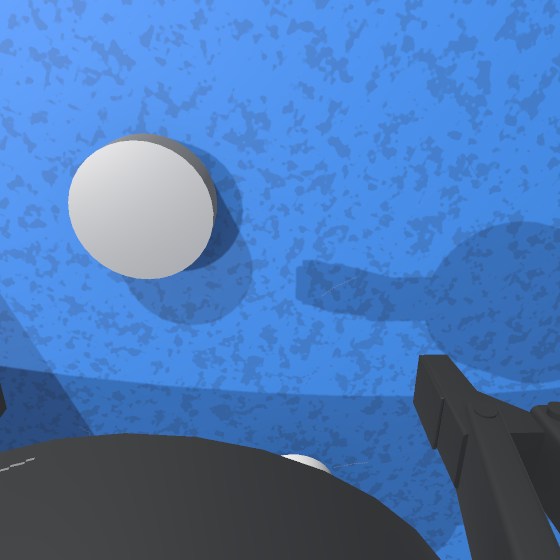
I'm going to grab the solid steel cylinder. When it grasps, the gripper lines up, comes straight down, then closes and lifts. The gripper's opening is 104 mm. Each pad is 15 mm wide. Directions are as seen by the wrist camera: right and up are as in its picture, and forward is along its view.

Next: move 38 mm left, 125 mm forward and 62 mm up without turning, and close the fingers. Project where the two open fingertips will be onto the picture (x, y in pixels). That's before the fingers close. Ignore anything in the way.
(62, 207) and (273, 206)

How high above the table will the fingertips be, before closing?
4 mm

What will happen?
It's held firmly, and lifts cleanly.
